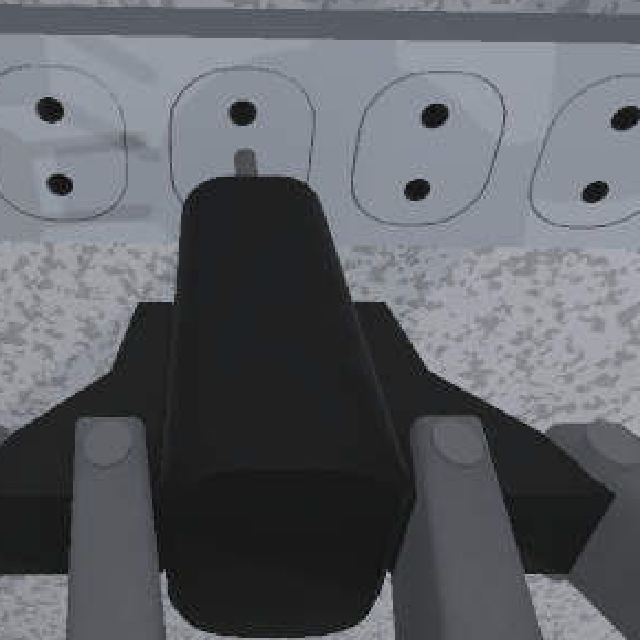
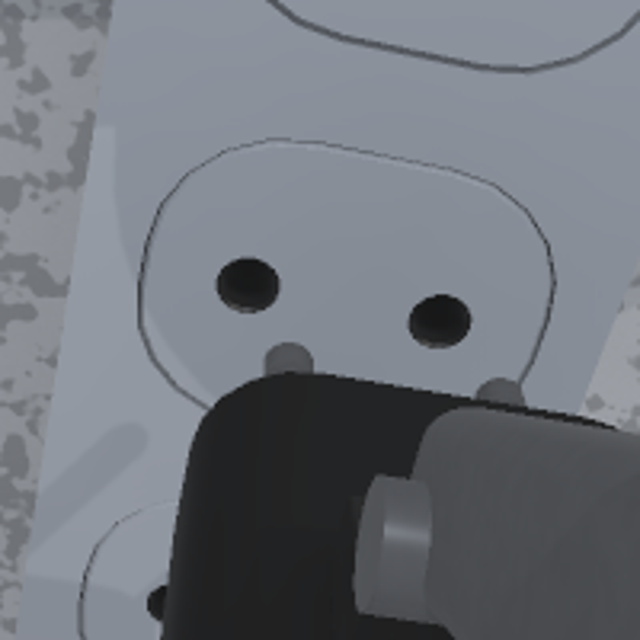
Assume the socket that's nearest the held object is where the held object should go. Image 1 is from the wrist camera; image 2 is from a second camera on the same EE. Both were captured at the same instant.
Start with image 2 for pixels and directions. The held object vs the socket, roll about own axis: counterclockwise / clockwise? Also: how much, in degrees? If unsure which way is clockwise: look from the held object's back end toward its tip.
Counterclockwise, 1.1°

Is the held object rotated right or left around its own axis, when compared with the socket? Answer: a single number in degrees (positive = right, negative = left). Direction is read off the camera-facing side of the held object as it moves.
-1.1

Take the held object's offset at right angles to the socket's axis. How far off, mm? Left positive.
-4 mm

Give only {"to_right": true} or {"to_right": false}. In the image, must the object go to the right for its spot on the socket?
{"to_right": false}

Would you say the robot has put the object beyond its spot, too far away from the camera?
Yes

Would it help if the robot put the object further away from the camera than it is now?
No
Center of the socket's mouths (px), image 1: (240, 151)
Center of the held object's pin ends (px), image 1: (243, 196)
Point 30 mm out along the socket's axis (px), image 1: (249, 236)
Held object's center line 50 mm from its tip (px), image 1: (265, 420)
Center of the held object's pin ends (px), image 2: (394, 378)
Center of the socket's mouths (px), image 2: (344, 304)
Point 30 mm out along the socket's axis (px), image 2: (359, 503)
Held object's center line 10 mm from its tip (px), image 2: (402, 445)
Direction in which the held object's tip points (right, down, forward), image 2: [0.00, -0.47, 0.88]
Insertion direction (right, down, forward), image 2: [0.00, -0.47, 0.88]
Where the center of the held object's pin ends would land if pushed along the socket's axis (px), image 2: (385, 310)
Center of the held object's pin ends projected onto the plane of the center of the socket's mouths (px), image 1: (240, 166)

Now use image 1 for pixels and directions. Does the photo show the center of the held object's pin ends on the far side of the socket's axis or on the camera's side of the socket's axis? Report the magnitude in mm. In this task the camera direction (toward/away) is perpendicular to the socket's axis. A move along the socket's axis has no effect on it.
Far side, 4 mm
